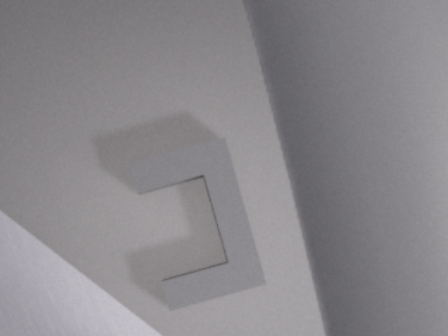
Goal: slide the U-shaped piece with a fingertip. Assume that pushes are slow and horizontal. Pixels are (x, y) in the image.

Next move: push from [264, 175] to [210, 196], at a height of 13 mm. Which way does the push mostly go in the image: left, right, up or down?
left

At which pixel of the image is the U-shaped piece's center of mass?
[207, 221]

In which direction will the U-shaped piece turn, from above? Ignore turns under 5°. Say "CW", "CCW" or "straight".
CCW
